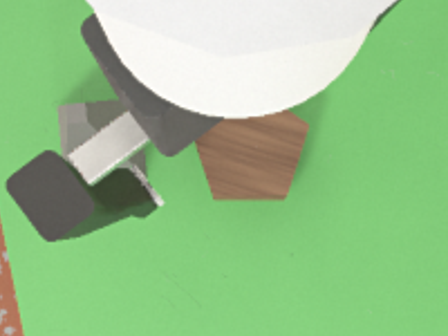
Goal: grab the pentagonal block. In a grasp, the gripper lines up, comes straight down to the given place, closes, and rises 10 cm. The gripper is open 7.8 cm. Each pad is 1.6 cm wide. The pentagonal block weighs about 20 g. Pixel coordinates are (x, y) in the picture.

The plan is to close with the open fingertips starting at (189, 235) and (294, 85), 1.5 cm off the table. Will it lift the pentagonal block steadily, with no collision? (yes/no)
yes
